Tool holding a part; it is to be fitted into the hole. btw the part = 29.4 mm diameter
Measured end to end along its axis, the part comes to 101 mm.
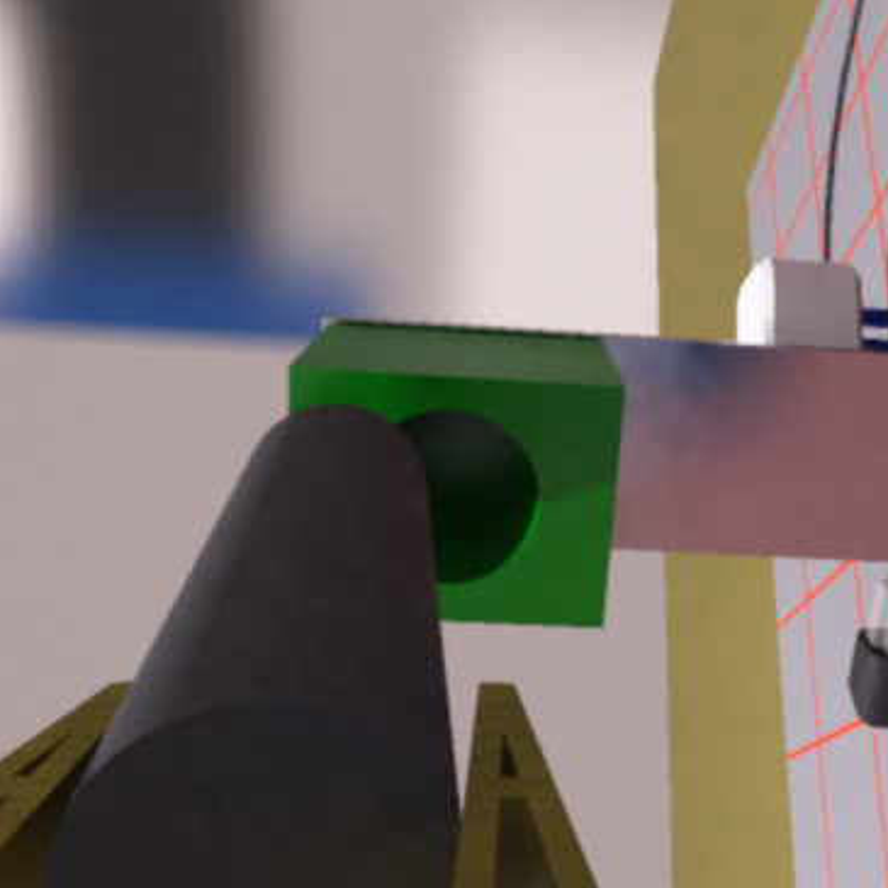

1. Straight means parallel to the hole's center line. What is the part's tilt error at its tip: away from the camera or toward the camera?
The tip is off by 4° away from the camera.
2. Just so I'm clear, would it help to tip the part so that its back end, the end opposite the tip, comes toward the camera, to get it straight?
No
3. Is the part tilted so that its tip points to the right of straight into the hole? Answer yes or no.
no
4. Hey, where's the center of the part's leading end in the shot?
(336, 490)
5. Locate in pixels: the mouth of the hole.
(447, 499)
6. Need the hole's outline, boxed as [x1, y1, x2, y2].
[355, 410, 539, 583]
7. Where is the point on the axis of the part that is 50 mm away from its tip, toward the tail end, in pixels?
(314, 609)
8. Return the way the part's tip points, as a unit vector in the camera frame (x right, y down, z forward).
[-0.16, -0.24, 0.96]
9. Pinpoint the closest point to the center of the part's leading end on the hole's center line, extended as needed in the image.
(446, 504)
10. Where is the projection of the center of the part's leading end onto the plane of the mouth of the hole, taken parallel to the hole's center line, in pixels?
(339, 484)
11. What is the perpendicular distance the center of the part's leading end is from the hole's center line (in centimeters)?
1.83 cm
